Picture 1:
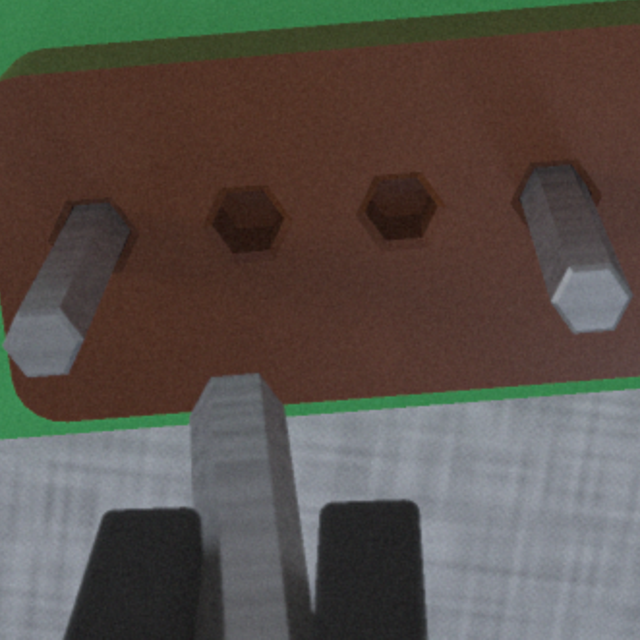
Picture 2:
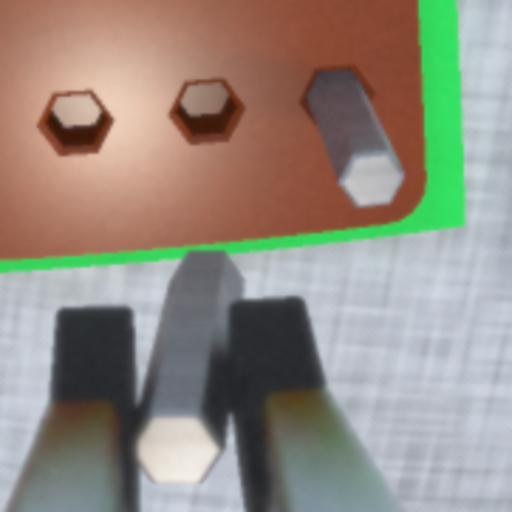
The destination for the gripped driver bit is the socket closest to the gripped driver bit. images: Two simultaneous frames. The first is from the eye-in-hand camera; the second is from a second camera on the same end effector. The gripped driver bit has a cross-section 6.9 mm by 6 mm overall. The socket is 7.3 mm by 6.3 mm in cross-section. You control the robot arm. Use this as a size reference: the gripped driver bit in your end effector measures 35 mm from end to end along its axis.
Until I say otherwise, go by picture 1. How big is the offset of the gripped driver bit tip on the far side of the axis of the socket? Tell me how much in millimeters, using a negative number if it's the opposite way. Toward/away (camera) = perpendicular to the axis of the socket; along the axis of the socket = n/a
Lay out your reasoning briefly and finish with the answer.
Picture 1: tip at (237, 409), socket at (247, 224)
Picture 2: tip at (207, 279), socket at (206, 111)
Let g be the gap along the axis, d the offset away from picture 1's camera, and s the offset to the right in picture 1
s ≈ 2.1 mm
In picture 1 it looks 13.2 mm out along the axis: 0.33 g + 0.94 d - 0.02 s = 13.2
In picture 2 it looks 15.2 mm out along the axis: 0.33 g - 0.88 d - 0.34 s = 15.2
Solving: g = 44.3 mm, d = -1.5 mm
Answer: -1.5
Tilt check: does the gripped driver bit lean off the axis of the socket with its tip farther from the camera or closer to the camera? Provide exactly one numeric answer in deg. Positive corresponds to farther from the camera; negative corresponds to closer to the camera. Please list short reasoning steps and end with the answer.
If it were straight, the gripped driver bit would be seen about 26° from end-on
It's seen about 30° from end-on
Its tail end leans 30 - 26 = 4° farther from the camera, so its tip points closer to the camera
Answer: -4
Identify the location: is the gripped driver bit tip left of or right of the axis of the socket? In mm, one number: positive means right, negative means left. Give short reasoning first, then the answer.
Tip at (237, 409), socket at (247, 224)
Gap along the axis ≈ 44.3 mm
Pushed straight in, it lands at (271, 213)
Its miss has a component of 21.3 px right
Scale that way ≈ 10.11 px/mm
Offset = 21.3 / 10.11 = 2.1 mm
Answer: 2.1
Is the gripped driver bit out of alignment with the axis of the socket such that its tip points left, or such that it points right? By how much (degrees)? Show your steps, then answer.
Tip at (237, 409)
20 mm back along its center line: (250, 573)
If it were straight, that would be at (212, 552)
The difference has a component of 42.2 px right
At about 16.38 px/mm, that's 42.2 / 16.38 = 2.6 mm
Its tail end leans asin(2.6 / 20) = 7° that way, so its tip points left
Answer: 7 degrees left
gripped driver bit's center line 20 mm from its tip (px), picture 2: (191, 366)
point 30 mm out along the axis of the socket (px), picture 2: (223, 208)
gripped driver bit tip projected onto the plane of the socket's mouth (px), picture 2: (186, 120)
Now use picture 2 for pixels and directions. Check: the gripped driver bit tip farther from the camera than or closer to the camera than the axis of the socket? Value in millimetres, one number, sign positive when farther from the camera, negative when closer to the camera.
0.7
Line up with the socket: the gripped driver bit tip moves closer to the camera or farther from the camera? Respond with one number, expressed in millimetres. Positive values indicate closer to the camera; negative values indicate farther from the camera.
0.7
